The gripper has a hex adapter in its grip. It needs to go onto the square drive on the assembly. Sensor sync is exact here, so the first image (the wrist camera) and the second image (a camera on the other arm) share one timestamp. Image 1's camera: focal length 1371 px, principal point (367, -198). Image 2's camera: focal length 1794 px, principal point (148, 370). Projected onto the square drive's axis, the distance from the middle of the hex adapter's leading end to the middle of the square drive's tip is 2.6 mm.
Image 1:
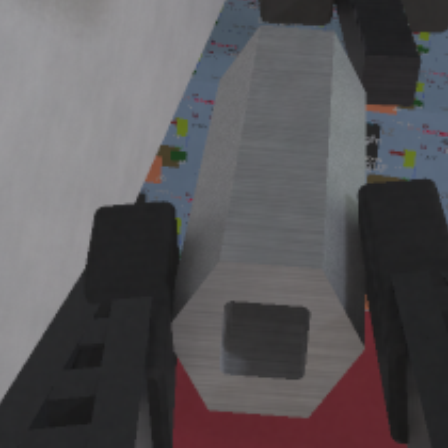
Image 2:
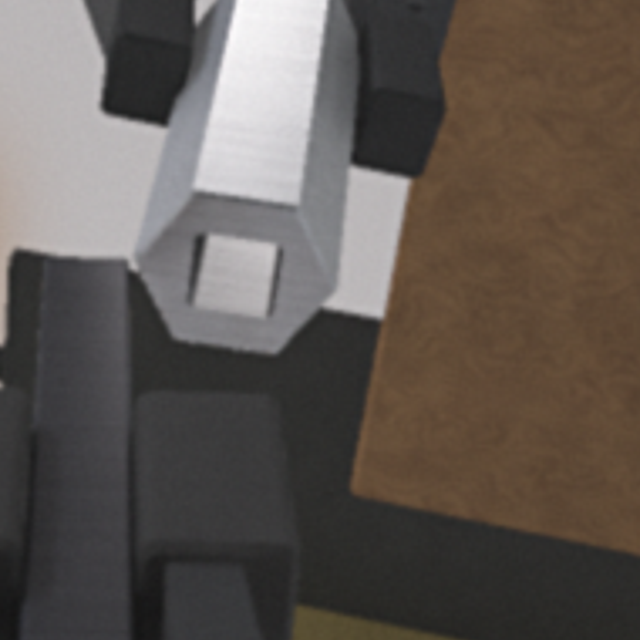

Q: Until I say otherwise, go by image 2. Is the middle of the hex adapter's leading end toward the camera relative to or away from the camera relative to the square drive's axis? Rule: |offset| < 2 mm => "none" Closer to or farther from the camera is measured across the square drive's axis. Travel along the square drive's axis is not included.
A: none

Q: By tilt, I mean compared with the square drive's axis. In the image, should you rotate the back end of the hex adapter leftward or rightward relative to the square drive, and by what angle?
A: Leftward, 9°

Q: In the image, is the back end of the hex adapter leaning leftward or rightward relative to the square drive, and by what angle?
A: Rightward, 9°

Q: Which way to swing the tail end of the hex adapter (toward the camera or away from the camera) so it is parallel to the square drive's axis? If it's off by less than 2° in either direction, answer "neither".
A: away

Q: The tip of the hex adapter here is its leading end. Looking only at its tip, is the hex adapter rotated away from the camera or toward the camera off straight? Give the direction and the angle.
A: Away from the camera, 3°

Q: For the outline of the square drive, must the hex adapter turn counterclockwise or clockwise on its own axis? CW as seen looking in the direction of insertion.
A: clockwise

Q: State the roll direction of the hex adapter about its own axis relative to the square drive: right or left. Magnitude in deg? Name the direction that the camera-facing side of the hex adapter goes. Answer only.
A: 3° right
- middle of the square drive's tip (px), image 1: (389, 80)
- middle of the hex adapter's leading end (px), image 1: (292, 84)
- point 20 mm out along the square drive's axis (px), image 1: (421, 191)
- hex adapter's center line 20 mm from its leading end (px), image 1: (281, 184)
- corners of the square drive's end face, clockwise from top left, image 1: (366, 54), (421, 57), (412, 106), (357, 103)
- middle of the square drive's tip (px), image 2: (86, 294)
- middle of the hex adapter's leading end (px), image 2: (234, 276)
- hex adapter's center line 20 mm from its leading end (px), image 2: (257, 149)
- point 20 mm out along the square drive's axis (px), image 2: (89, 176)
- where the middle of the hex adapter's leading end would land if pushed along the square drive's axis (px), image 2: (236, 293)
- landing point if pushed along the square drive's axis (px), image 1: (290, 71)
